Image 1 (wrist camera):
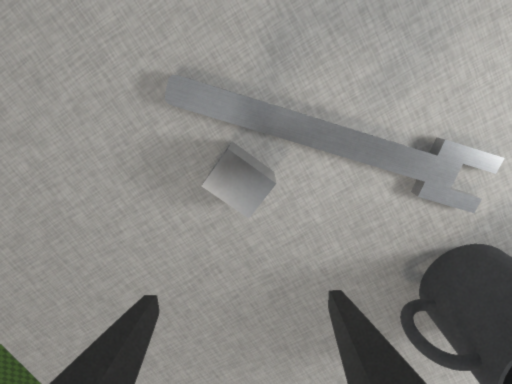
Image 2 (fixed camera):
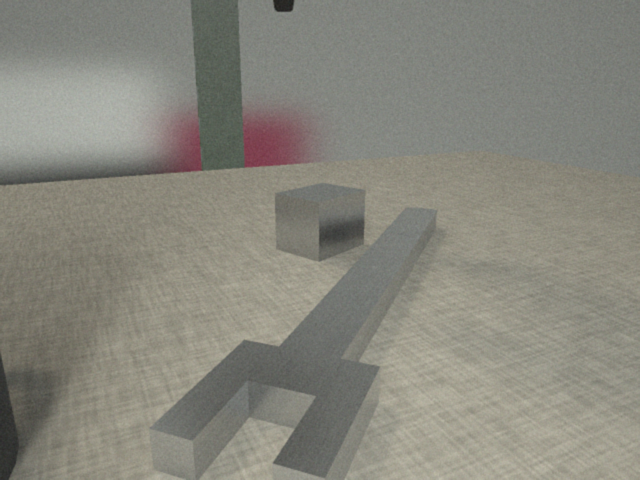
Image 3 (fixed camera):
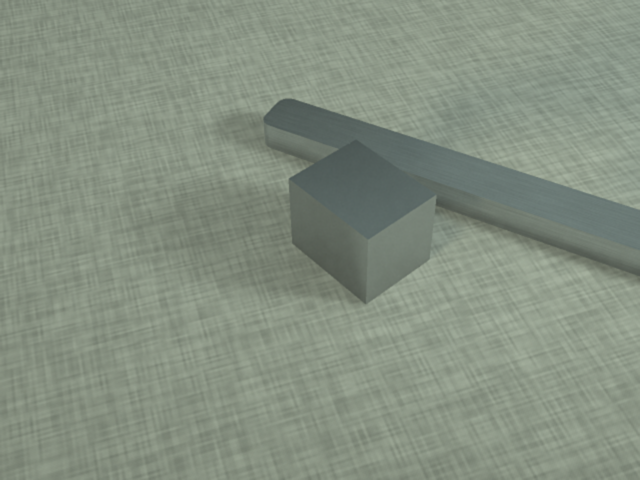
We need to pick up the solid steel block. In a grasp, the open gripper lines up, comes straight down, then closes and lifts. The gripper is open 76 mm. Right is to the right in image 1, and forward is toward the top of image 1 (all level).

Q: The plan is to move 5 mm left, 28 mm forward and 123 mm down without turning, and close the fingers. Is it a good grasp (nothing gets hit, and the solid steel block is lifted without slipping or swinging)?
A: Yes

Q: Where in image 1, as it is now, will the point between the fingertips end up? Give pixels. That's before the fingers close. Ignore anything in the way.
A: [242, 171]

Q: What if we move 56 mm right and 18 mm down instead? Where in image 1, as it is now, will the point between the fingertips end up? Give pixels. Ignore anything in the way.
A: [358, 279]

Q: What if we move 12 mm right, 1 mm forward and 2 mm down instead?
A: [270, 295]

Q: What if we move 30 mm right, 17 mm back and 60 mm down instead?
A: [294, 263]

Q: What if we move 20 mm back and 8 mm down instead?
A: [244, 325]

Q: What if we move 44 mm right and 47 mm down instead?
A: [322, 250]
